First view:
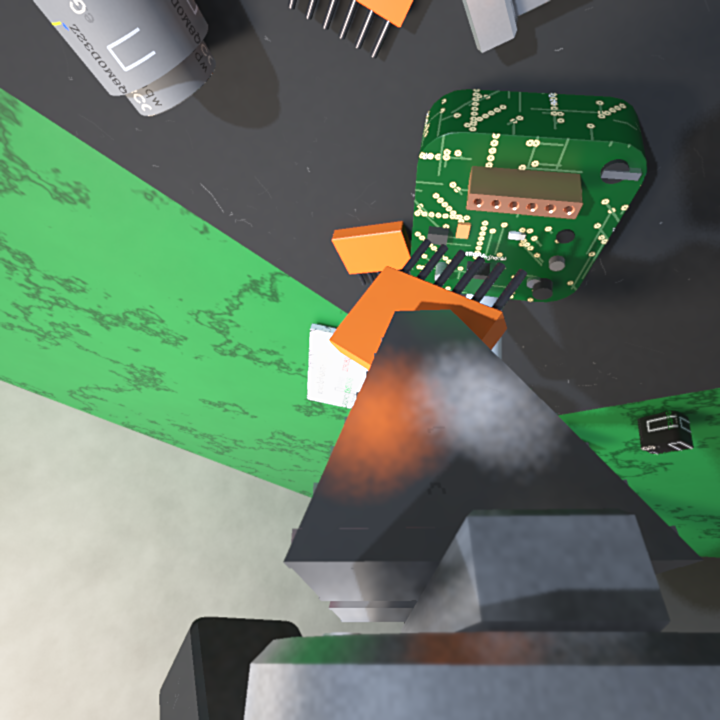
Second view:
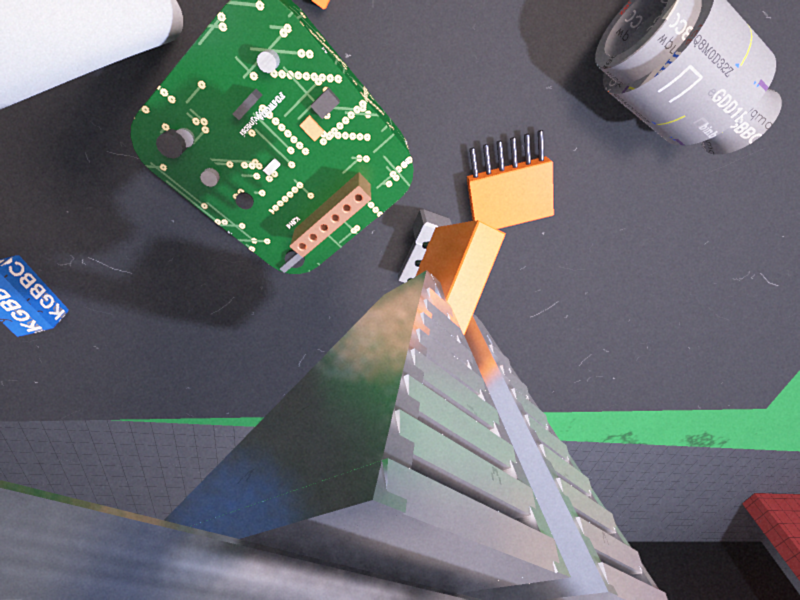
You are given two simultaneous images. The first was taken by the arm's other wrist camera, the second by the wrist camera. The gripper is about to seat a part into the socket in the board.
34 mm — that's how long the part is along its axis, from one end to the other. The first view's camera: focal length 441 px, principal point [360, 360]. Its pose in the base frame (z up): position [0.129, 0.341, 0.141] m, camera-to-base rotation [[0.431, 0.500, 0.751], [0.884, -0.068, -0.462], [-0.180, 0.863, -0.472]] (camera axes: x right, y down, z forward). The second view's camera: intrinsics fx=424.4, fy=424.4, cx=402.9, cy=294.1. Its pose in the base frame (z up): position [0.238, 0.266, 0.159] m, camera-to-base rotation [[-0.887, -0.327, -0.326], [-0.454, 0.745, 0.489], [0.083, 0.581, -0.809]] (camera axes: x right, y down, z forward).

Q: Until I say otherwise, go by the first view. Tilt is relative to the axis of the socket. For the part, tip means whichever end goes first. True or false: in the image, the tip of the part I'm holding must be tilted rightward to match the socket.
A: False
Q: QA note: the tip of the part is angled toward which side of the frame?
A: Right
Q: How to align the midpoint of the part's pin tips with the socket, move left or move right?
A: Right
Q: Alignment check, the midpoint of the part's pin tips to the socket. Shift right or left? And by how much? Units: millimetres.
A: Right, 11.8 mm
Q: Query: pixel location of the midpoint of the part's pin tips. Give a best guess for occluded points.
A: [471, 255]
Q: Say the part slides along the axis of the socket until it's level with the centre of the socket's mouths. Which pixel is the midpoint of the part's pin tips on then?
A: [479, 153]
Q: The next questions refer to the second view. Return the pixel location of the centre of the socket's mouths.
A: [329, 223]
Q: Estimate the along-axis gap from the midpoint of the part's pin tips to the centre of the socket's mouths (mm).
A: 35.7 mm
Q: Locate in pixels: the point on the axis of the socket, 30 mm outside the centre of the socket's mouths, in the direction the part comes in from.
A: [322, 273]
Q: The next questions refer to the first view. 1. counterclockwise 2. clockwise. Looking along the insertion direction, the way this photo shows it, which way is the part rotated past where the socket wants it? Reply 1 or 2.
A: 1
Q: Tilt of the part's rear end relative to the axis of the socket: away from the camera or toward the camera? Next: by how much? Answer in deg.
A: Away, 9°
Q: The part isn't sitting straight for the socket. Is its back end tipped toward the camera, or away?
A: Away
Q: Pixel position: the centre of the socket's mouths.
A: [522, 206]
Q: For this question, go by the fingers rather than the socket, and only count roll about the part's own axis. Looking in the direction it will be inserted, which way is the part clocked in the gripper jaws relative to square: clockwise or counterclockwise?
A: Counterclockwise
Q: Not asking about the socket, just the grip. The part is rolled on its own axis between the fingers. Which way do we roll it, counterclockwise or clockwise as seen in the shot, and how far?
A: Clockwise, 15°
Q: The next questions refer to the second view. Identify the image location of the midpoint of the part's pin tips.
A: [406, 290]
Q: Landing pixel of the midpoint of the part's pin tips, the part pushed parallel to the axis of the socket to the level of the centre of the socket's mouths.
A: [397, 227]
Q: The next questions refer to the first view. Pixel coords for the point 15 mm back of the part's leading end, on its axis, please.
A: [432, 307]
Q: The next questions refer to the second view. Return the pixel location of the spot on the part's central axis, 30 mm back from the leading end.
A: [451, 303]
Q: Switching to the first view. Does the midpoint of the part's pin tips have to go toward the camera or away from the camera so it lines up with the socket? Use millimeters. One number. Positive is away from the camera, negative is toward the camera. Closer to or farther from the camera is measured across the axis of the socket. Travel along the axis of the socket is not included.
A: 18.4
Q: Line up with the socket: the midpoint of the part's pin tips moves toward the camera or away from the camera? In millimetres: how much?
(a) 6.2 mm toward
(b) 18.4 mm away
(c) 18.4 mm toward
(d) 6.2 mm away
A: b
